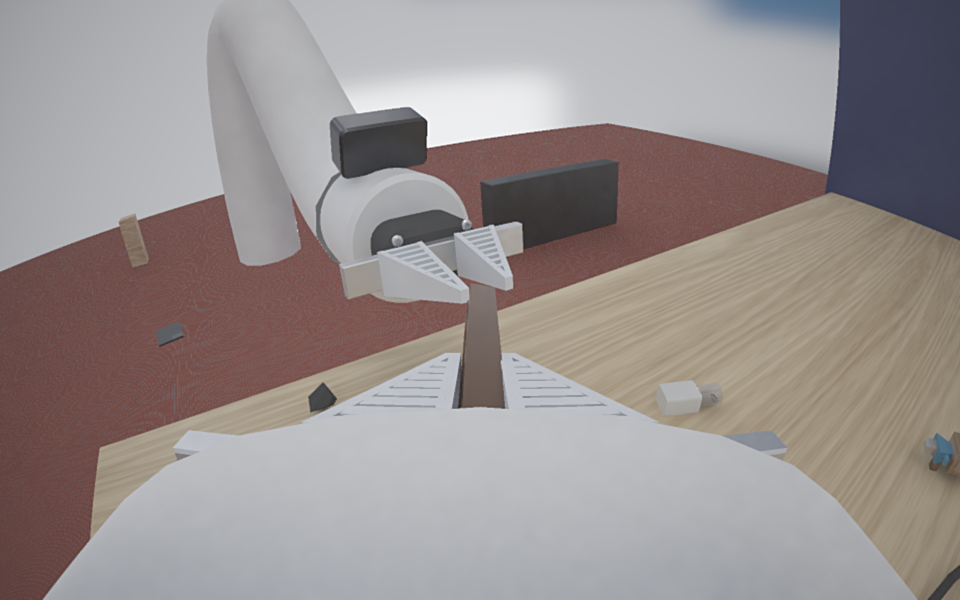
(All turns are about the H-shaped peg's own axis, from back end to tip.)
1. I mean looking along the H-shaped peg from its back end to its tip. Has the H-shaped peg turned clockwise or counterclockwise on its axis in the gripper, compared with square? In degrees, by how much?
clockwise, 10.7°
